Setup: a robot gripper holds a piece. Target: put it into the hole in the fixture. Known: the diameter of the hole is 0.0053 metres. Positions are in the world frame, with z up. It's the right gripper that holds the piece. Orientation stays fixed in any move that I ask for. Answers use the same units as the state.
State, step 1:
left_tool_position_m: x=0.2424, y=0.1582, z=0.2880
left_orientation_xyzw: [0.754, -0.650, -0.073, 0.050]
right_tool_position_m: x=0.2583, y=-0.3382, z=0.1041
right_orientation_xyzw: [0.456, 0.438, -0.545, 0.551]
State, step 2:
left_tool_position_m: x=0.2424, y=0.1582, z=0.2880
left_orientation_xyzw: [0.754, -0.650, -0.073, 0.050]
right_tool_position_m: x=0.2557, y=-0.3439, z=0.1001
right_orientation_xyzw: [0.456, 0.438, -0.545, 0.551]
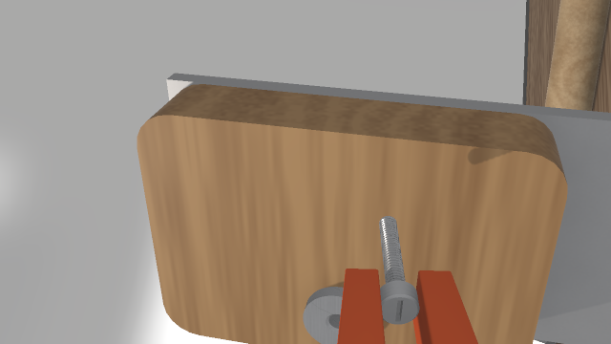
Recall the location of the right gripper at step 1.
x=0.2583, y=-0.3382, z=0.1041
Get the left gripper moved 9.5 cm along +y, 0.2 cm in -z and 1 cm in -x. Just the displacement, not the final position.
x=-0.0100, y=0.0950, z=-0.0020
